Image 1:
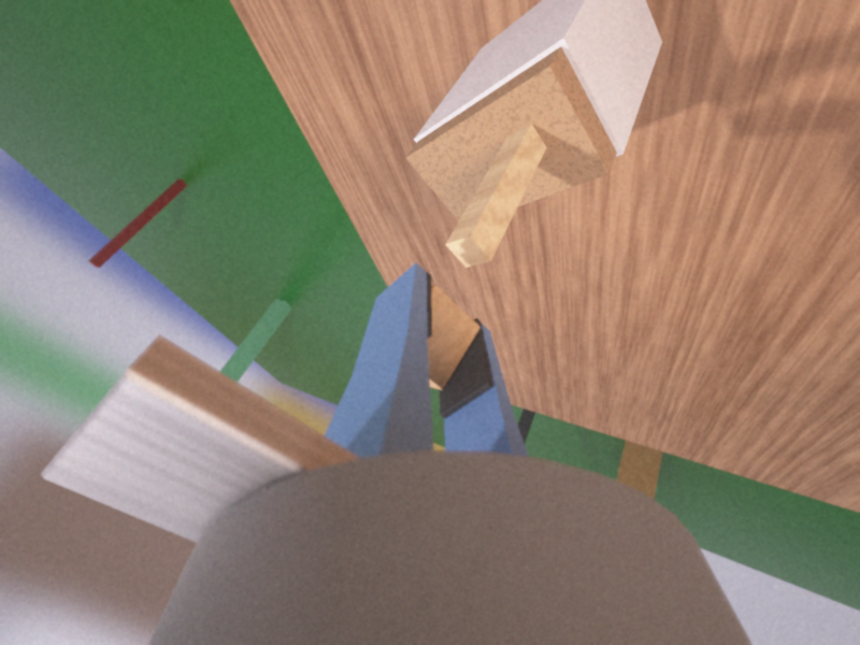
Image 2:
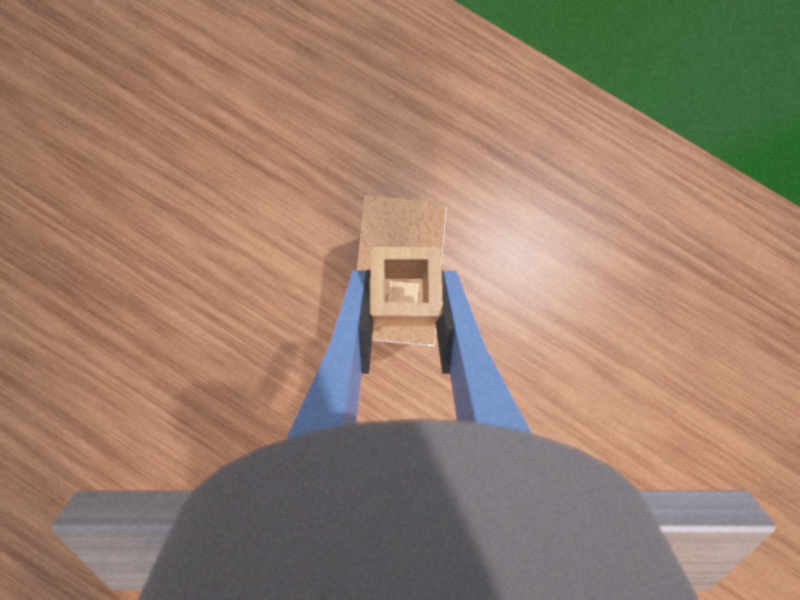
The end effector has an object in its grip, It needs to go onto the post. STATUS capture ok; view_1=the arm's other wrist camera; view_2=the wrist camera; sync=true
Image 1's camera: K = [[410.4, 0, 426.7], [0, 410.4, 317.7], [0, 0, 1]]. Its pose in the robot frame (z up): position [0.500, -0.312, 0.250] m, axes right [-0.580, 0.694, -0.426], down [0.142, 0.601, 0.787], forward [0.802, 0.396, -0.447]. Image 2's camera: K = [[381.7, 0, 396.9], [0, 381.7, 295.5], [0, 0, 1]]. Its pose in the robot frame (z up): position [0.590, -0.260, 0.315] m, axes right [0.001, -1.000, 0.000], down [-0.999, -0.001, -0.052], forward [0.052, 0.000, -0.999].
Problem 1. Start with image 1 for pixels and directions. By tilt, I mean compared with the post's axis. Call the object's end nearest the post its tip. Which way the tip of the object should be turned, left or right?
It should be turned to the left.
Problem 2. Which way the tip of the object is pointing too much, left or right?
It points too much to the right.
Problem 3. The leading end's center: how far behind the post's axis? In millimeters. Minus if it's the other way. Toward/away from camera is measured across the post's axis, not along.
-1.1
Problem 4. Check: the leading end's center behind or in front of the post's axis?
In front
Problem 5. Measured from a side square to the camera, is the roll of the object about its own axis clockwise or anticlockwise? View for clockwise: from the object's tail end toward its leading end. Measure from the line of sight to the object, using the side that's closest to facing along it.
Clockwise
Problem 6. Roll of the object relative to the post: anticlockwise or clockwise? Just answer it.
Anticlockwise
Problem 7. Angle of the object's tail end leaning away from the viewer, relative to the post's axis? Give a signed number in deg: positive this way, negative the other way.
8
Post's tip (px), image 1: x=467, y=252
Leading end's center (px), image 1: x=441, y=307
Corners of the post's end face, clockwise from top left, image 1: x=445, y=244, x=470, y=236, x=490, y=261, x=465, y=267
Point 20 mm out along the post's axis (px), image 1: x=442, y=299
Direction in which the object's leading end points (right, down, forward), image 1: [0.53, -0.79, 0.32]
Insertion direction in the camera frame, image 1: [0.43, -0.79, 0.45]
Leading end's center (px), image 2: x=403, y=297
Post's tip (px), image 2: x=403, y=296
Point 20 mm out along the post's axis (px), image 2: x=404, y=293
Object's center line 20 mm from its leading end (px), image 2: x=406, y=282
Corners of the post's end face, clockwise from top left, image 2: x=390, y=281, x=419, y=283, x=416, y=312, x=387, y=310
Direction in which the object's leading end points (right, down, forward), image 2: [-0.02, 0.21, 0.98]
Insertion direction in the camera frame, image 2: [0.00, 0.05, 1.00]
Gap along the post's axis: 23.4 mm
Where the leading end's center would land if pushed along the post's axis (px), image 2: x=402, y=300
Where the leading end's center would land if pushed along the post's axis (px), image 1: x=470, y=251
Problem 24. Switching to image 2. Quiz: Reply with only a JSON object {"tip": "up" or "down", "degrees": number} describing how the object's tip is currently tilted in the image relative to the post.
{"tip": "down", "degrees": 9}
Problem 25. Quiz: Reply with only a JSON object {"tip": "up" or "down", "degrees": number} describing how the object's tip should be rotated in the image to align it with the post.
{"tip": "up", "degrees": 9}
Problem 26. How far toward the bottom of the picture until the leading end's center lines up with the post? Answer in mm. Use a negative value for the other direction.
-1.3
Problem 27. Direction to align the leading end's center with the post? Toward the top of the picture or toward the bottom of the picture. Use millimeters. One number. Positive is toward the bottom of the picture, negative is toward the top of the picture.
-1.3
